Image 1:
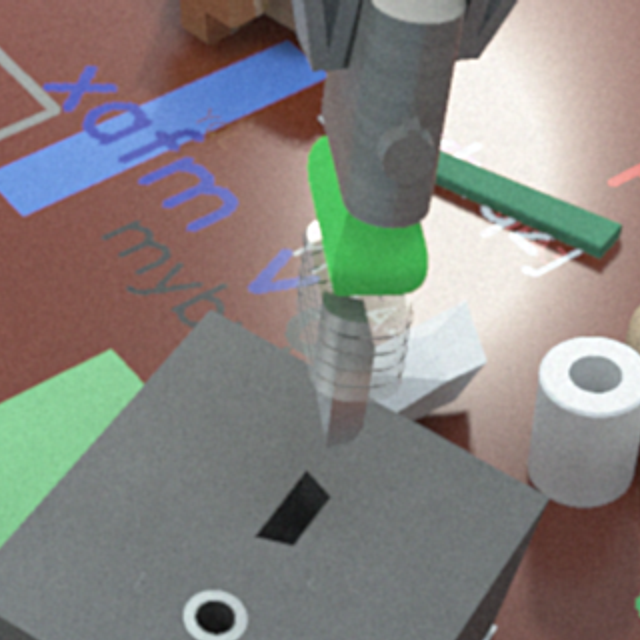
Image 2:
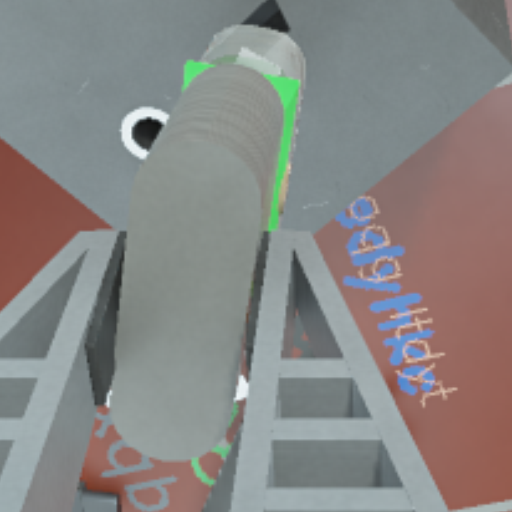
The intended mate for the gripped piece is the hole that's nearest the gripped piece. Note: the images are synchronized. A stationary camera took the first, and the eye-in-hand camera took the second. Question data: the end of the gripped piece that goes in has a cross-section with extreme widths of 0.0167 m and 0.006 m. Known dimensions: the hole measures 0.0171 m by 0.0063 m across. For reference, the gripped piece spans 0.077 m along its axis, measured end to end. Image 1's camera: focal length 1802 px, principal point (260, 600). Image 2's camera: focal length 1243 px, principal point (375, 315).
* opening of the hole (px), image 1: (296, 512)
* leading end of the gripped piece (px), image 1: (335, 422)
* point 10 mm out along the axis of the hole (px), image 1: (305, 476)
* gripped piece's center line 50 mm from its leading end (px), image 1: (376, 145)
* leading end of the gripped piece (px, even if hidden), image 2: (257, 98)
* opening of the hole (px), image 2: (250, 40)
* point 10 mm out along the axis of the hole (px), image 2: (244, 67)
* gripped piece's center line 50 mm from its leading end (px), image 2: (217, 211)
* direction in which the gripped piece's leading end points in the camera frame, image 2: [0.00, -0.42, 0.91]
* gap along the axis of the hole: 22.6 mm
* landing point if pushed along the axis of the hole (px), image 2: (270, 36)
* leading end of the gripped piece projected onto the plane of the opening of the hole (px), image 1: (314, 505)

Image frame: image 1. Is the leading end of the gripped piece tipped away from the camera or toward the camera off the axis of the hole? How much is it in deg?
toward, 11 degrees

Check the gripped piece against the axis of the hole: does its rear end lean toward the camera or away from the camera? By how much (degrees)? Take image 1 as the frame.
away, 11 degrees

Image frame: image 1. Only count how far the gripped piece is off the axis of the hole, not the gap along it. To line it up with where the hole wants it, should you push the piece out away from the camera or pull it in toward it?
Pull in

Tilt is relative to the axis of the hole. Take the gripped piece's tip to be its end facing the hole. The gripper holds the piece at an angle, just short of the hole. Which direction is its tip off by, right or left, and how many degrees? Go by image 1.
Right, 4 degrees

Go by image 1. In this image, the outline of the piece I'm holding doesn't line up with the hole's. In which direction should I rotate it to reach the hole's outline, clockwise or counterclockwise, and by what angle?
Clockwise, 36°.

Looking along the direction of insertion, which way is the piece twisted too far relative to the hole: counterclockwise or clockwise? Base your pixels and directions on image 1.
counterclockwise

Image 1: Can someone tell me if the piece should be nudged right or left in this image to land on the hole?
It should be nudged left.

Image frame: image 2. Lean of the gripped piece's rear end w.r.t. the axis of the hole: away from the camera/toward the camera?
toward

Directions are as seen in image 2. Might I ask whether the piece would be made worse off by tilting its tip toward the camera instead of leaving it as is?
No

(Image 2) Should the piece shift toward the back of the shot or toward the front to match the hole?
Toward the back

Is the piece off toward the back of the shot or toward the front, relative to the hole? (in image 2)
Toward the front
